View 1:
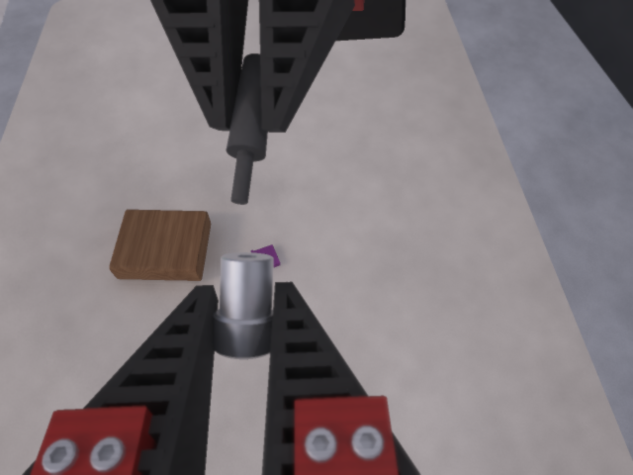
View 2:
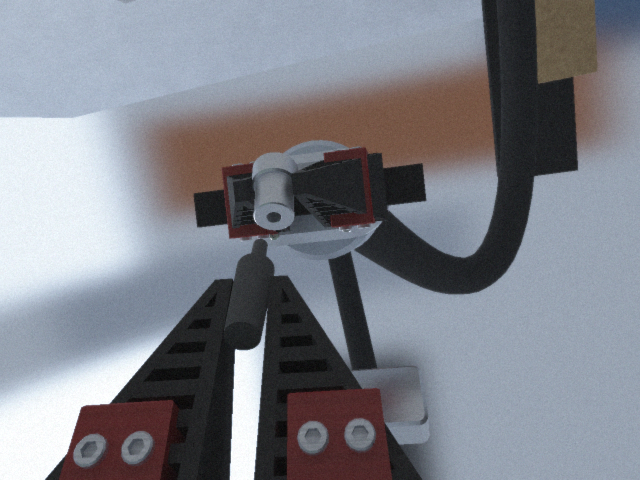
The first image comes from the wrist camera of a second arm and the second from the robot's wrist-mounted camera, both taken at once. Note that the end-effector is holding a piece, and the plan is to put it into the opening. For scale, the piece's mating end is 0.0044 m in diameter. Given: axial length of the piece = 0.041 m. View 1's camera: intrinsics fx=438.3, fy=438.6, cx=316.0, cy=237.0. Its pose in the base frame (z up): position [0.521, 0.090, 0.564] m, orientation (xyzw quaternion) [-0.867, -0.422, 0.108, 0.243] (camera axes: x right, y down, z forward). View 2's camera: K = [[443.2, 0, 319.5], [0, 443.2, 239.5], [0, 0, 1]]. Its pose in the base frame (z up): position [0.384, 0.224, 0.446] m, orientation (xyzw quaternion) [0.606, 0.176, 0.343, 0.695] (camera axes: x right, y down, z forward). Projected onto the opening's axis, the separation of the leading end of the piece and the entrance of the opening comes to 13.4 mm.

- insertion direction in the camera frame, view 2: [-0.04, -0.76, 0.65]
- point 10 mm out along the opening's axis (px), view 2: [273, 240]
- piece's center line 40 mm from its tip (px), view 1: [258, 64]
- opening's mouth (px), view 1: [247, 256]
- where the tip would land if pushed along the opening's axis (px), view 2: [262, 212]
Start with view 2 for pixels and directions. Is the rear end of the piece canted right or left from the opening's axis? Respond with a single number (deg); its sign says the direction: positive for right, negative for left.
-3.7
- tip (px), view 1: [239, 202]
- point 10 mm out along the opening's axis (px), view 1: [248, 216]
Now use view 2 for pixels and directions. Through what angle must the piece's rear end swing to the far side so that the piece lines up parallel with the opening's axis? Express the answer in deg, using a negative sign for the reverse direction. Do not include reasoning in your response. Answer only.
19.7
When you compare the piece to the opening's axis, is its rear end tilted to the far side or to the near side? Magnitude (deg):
near side, 19.7°
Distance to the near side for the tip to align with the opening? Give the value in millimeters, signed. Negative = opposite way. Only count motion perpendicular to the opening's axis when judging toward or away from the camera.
-2
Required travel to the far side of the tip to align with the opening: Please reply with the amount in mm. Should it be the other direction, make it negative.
2
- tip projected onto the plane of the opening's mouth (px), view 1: [237, 253]
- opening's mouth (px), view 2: [273, 217]
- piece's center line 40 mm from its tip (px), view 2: [242, 334]
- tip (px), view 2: [260, 244]
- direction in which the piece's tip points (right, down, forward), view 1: [-0.09, 0.97, -0.23]
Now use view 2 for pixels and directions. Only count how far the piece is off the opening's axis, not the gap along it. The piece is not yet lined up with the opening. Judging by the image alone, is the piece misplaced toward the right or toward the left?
Toward the left
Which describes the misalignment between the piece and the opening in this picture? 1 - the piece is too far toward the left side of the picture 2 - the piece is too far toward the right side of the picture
1
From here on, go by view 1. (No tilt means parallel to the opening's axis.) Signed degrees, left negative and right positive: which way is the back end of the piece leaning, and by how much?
+5.6°
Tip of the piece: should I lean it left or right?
Right.
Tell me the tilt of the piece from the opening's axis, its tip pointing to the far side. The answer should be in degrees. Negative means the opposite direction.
-19.3
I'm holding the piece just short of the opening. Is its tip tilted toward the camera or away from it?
Toward the camera.
